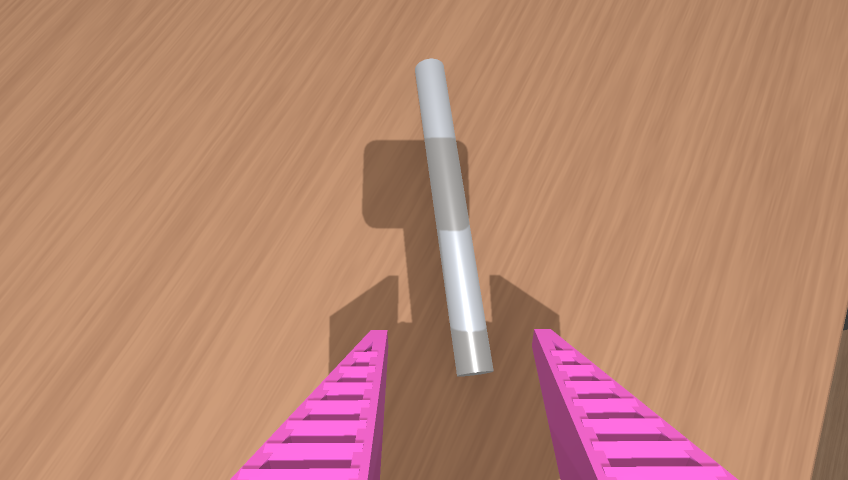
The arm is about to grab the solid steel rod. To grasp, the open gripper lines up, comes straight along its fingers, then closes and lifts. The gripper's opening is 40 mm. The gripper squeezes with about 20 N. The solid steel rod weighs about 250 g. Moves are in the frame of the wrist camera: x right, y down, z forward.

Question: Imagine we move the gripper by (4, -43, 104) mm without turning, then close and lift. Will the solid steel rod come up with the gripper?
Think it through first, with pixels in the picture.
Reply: Open fingertips: (411, 207) and (493, 206)
Their height above the table: 9 mm
Way in: clear.
The fingers overlap it by 15 mm from their tips.
Width at the pads: 16 mm
Once gripped, the pads press on it about 10° from head-on.
Weight: about 250 g
Center of mass: (449, 203)
The pads can hold that.
Answer: Yes

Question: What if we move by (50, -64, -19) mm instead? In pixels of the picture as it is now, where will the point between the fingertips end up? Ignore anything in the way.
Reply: (675, 83)

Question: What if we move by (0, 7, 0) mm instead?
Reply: (460, 364)
